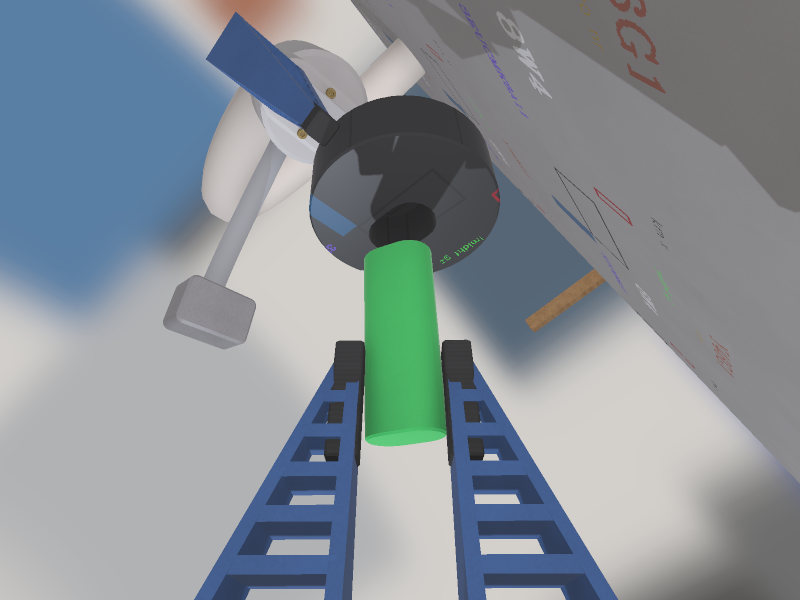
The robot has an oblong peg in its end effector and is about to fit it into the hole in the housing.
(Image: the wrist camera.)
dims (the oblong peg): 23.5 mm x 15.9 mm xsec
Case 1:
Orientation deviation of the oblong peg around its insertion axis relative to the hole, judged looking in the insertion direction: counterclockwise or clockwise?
clockwise
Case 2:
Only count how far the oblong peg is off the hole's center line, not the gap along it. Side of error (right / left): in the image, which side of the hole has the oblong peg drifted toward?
Left
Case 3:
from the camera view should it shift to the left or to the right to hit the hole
to the right
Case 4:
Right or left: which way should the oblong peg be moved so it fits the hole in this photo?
right
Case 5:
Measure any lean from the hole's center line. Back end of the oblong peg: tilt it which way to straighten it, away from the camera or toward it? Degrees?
Toward the camera, 8°
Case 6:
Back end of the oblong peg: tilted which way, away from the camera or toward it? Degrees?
Away from the camera, 8°
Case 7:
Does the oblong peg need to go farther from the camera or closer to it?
Farther from the camera, by 2.4 mm.
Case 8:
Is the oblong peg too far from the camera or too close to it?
Too close to the camera, by 2.4 mm.
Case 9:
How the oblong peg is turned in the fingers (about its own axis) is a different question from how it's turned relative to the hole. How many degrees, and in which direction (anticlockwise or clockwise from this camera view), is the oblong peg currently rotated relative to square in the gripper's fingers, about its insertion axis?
25°, anticlockwise
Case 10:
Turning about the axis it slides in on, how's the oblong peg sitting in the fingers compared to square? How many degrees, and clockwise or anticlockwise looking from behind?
25 degrees anticlockwise
